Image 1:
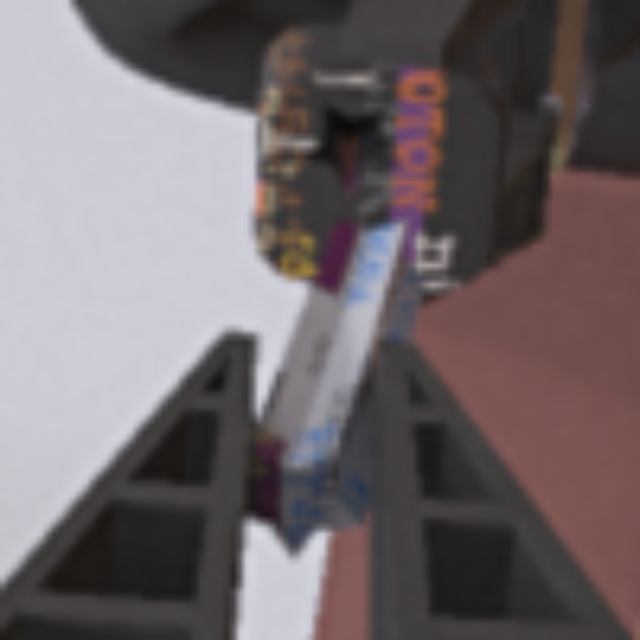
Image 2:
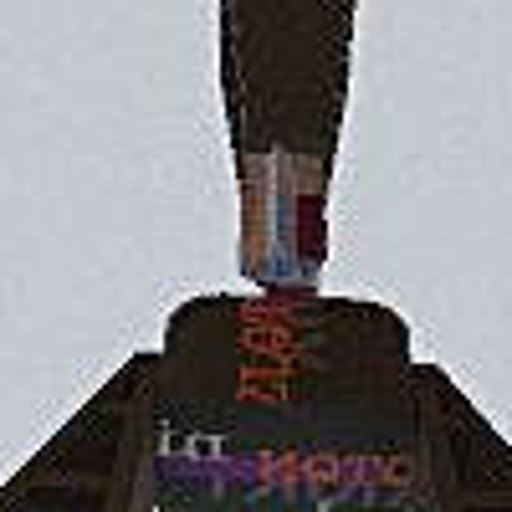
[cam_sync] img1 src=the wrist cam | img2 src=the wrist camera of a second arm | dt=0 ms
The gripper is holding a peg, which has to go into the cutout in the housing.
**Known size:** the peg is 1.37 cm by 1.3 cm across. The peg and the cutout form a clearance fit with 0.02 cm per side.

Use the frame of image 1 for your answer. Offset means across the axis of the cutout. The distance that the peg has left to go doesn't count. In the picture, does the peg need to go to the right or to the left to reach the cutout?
It needs to go to the left.
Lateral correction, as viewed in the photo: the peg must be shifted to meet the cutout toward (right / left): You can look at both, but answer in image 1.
Left
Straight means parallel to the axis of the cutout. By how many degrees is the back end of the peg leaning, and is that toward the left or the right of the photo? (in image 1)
9.5°, toward the left.
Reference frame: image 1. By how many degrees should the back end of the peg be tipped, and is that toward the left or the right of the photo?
9.5°, toward the right.
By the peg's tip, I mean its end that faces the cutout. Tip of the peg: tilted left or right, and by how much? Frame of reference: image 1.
Right by 9.5°
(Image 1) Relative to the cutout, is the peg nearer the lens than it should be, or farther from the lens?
Farther
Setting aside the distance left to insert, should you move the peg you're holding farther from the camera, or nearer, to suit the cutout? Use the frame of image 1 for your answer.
Nearer
